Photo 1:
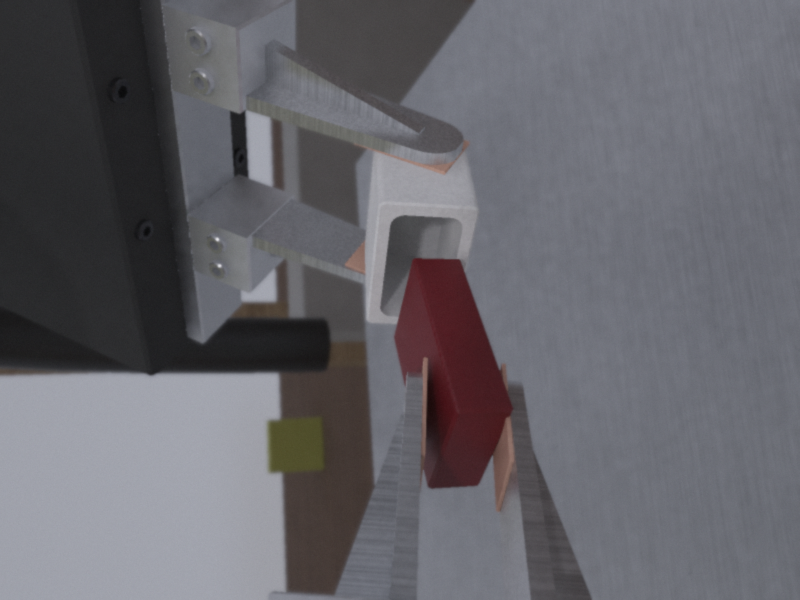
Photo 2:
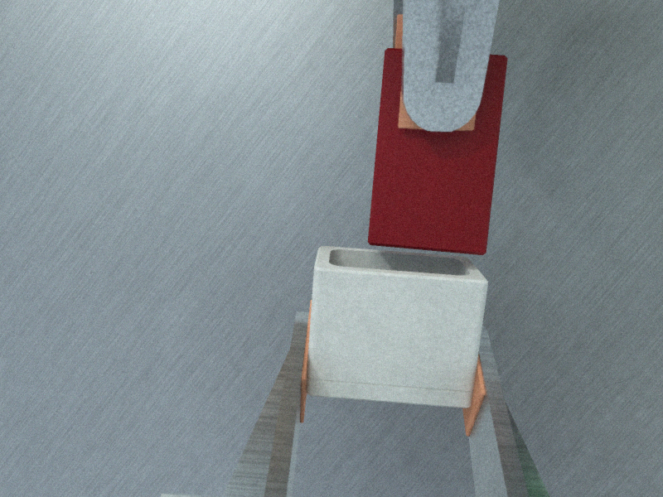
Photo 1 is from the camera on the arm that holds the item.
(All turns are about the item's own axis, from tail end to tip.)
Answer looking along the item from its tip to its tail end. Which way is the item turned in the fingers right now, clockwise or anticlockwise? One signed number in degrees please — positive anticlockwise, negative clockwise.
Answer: 7
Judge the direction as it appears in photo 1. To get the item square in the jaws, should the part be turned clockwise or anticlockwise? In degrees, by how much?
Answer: anticlockwise, 7°
